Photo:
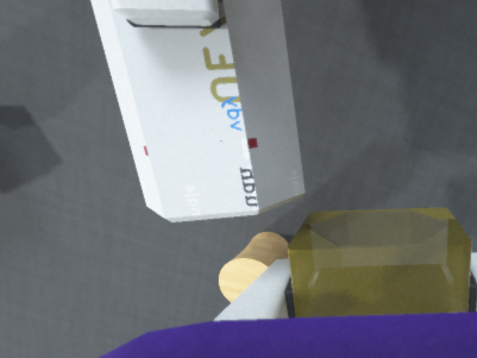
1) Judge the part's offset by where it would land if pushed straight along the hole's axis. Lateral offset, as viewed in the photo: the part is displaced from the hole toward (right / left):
Left
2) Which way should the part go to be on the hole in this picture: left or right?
right
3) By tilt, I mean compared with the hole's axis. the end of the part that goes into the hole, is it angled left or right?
right
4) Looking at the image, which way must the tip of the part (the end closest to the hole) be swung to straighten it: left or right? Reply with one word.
left
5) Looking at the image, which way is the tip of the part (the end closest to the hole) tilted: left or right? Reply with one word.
right
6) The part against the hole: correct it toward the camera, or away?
away
